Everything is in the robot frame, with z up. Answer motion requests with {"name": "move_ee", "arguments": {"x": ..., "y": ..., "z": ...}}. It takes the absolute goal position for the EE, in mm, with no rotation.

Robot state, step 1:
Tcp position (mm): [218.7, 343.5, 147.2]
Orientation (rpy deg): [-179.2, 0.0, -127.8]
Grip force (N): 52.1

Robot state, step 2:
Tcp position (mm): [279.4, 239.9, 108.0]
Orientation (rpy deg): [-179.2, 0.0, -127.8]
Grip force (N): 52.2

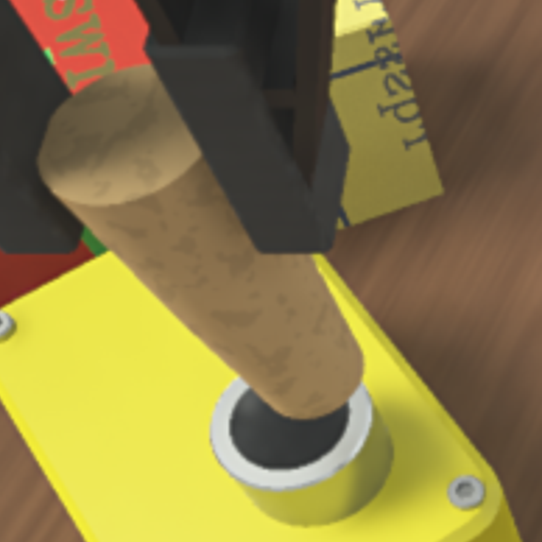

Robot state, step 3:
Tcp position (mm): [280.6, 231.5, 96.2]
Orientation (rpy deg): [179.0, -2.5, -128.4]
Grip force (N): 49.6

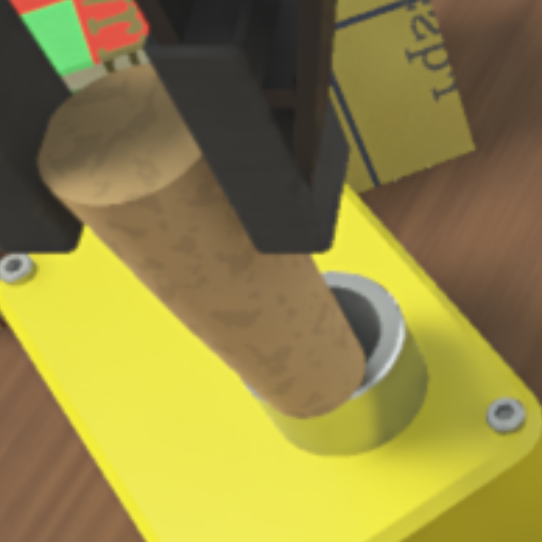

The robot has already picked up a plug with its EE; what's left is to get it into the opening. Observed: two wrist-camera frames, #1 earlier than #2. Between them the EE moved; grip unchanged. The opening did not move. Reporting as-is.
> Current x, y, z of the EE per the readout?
[280.6, 231.5, 96.2]
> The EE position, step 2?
[279.4, 239.9, 108.0]
